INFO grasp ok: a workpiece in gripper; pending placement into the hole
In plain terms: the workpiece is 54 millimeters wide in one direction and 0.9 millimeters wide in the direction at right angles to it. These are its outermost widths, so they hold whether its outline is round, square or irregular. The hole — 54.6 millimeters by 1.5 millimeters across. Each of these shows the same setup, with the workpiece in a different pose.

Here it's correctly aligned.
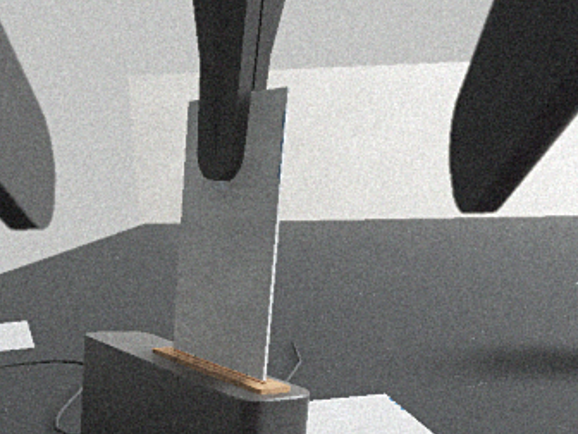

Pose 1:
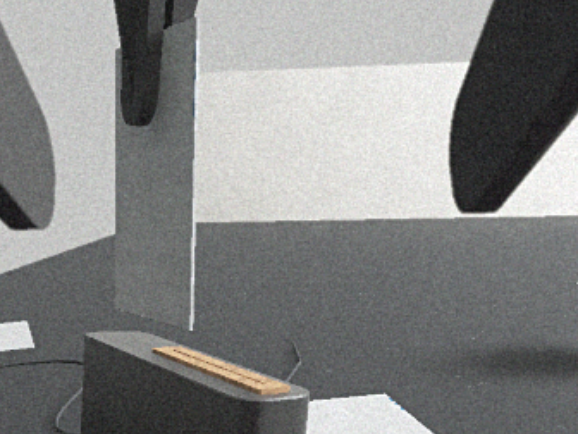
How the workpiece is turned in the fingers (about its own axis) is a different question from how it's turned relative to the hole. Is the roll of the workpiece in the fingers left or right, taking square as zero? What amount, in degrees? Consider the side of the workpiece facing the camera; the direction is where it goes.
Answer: 5 degrees right

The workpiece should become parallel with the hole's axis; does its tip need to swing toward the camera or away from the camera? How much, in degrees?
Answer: 0 degrees

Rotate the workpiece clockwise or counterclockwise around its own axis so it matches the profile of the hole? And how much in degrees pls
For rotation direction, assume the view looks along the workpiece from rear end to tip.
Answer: 3 degrees counterclockwise

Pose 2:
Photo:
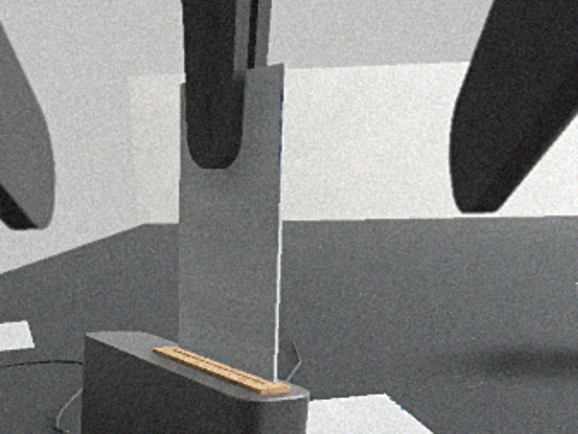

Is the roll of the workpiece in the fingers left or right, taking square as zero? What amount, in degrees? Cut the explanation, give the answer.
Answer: 7 degrees left

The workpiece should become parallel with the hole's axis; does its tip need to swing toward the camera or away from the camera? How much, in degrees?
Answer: 2 degrees toward

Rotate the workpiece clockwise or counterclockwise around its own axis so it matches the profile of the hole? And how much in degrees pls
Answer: 1 degree counterclockwise

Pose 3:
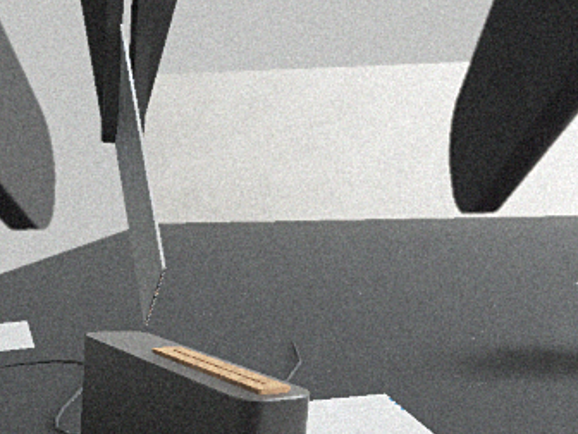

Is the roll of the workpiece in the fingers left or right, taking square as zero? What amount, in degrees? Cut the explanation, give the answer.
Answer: 2 degrees left

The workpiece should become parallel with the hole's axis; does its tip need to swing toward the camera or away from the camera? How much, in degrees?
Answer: 26 degrees away

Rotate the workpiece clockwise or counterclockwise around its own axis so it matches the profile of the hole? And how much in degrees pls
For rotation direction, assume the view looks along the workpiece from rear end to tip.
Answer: 21 degrees counterclockwise

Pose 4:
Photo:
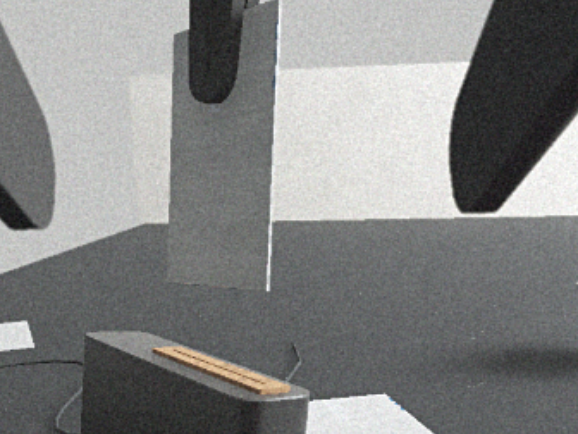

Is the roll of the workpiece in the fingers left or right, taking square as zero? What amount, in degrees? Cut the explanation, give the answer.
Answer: 0 degrees

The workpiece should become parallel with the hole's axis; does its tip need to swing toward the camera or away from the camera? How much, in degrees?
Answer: 3 degrees away

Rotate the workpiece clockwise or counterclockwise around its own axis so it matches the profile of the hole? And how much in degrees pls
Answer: 4 degrees clockwise

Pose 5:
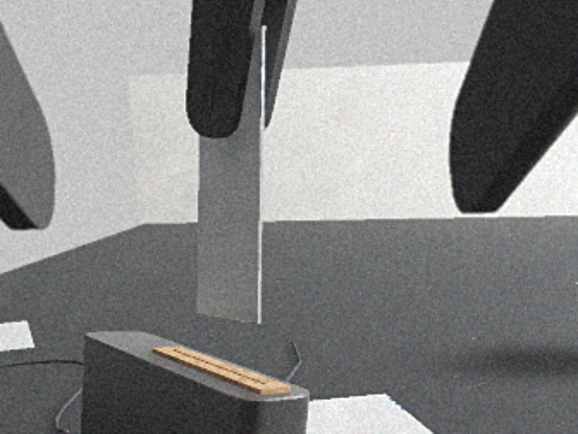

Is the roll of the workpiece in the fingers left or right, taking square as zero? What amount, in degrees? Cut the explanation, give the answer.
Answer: 28 degrees left

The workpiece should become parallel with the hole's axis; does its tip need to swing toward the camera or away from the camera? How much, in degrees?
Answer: 5 degrees away

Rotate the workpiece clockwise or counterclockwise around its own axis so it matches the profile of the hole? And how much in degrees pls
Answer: 13 degrees counterclockwise

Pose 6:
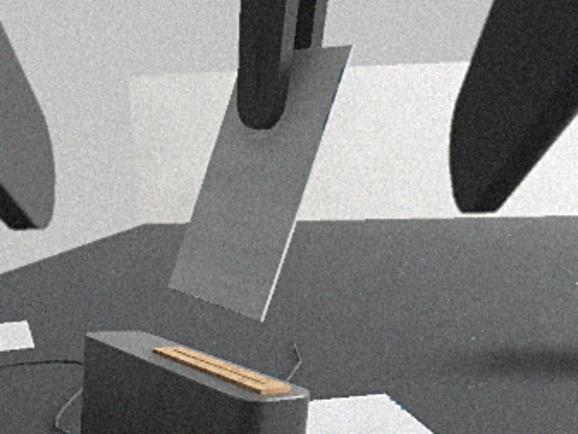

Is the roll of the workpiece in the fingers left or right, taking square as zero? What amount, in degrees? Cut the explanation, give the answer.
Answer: 1 degree left

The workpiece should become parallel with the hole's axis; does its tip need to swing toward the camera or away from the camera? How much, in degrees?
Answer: 6 degrees away

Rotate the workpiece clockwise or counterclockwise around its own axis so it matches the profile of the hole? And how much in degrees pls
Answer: 2 degrees clockwise

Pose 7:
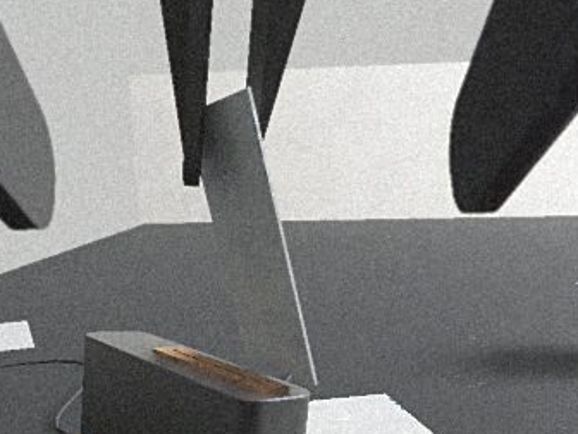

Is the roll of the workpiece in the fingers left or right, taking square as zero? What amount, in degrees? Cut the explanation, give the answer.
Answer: 23 degrees right

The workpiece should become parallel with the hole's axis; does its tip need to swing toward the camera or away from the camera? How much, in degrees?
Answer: 6 degrees toward

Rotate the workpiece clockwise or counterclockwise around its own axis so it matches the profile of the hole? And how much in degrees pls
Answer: 13 degrees counterclockwise
